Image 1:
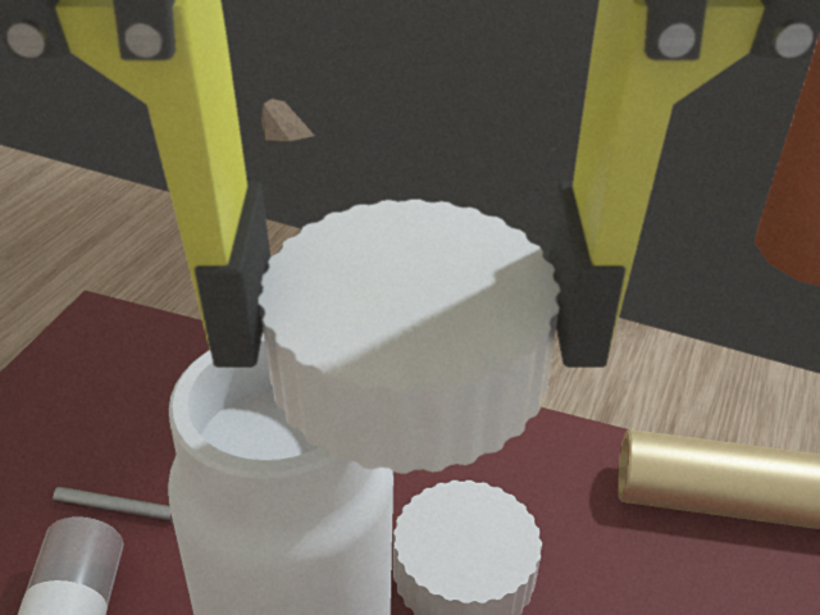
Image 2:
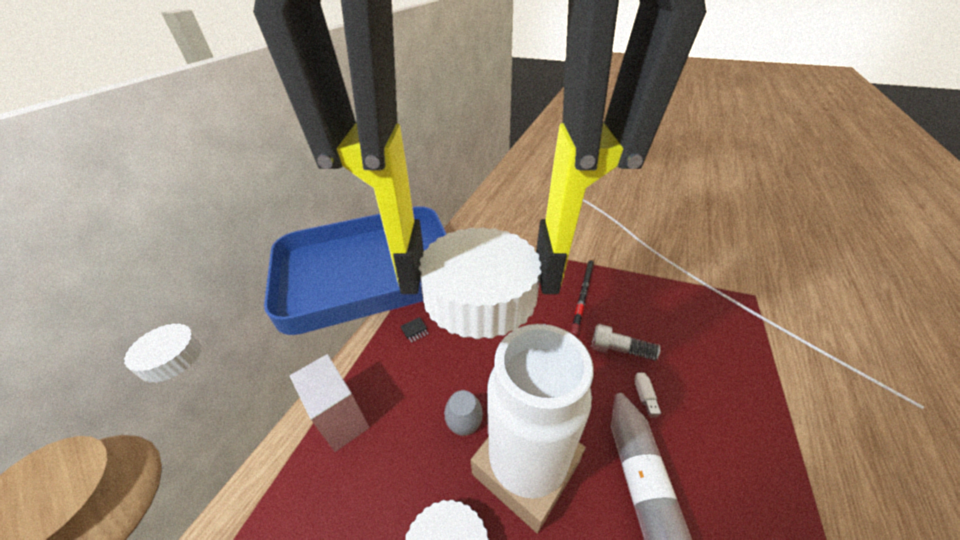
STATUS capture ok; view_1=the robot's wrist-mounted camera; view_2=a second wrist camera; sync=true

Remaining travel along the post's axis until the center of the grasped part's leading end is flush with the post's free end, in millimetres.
28.3 mm
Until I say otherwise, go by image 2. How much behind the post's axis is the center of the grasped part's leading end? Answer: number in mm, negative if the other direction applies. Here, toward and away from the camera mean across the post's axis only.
15.8
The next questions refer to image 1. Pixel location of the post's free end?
[274, 395]
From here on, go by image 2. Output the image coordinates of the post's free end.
[543, 361]
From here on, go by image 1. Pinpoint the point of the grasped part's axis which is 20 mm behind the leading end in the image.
[409, 283]
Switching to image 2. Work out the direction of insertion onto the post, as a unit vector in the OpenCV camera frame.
[0.03, 0.74, 0.68]
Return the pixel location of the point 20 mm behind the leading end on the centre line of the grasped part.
[480, 261]
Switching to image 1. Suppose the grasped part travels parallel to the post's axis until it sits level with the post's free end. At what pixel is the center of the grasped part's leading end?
[405, 461]
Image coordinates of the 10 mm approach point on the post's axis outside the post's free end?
[271, 363]
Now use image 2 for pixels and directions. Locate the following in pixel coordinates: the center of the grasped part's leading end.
[480, 294]
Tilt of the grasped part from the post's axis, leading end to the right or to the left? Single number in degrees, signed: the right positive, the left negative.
-1.3
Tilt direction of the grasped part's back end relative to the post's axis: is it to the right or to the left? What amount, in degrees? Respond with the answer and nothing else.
right, 1.3°
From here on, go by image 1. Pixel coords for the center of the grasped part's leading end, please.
[409, 363]
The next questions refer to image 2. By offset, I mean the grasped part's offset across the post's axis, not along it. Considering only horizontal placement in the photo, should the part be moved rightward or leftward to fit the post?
It should be moved rightward.
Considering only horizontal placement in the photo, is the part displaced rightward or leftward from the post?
It's displaced leftward.
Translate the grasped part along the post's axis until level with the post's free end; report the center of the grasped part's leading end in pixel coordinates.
[481, 330]
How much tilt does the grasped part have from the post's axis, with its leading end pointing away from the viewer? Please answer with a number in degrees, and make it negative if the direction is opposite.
-1.8
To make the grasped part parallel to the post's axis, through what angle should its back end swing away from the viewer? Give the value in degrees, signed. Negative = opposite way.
-1.8
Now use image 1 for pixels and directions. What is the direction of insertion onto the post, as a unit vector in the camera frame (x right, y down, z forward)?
[-0.03, 0.78, 0.63]
